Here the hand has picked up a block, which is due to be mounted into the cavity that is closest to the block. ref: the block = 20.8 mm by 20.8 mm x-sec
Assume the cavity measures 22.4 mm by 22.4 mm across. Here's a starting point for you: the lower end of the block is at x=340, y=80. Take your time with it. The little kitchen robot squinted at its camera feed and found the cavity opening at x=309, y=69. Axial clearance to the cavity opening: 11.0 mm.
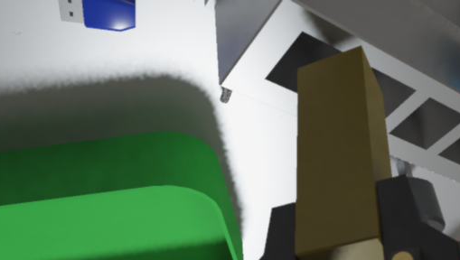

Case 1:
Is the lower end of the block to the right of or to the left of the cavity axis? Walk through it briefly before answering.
Tip at x=340, y=80, cavity at x=309, y=69
Gap along the axis ≈ 11.0 mm
Pushed straight in, it lands at x=335, y=57
Its miss has a component of 27.7 px to the right
Scale that way ≈ 3.03 px/mm
Offset = 27.7 / 3.03 = 9.1 mm
Answer: Right
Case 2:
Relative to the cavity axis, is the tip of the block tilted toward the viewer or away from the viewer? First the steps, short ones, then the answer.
Tip at x=340, y=80
50 mm back along its center line: x=348, y=208
If it were straight, that would be at x=371, y=210
The difference has a component of 5.9 px toward the viewer
At about 1.99 px/mm, that's 5.9 / 1.99 = 3.0 mm
Its back end leans asin(3.0 / 50) = 3° that way, so its tip points away from the viewer
Answer: Away
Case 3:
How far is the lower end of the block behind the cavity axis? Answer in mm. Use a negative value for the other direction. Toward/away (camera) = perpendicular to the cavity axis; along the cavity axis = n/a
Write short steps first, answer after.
Tip at x=340, y=80, cavity at x=309, y=69
Gap along the axis ≈ 11.0 mm
Pushed straight in, it lands at x=335, y=57
Its miss has a component of 5.5 px toward the viewer
Scale that way ≈ 2.32 px/mm
Offset = 5.5 / 2.32 = 2.4 mm
Answer: -2.4
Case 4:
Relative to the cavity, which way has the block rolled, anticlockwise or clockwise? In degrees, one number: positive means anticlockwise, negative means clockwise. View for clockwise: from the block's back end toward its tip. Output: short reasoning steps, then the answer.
Across its tip, its midline runs from x=312, y=90 to x=370, y=70
Matched to the cavity, that would run from x=322, y=99 to x=361, y=59
So it's rolled about 30° clockwise
Answer: -30
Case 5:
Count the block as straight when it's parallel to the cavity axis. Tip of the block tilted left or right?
Right
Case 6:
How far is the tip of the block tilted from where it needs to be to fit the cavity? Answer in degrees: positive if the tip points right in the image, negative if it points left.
+7°
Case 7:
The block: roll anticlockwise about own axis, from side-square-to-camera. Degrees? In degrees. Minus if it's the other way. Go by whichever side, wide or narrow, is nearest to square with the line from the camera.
18
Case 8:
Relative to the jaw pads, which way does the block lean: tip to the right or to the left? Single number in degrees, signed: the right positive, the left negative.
-1
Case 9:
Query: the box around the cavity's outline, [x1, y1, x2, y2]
[263, 30, 356, 102]
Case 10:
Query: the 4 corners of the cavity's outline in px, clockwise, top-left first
x=302, y=30, x=356, y=58, x=316, y=102, x=263, y=79
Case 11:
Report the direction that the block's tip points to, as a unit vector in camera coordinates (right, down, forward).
[0.01, -0.83, 0.56]
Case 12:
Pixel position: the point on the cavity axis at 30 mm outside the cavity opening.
x=322, y=136
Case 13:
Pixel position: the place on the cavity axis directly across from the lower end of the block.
x=314, y=92
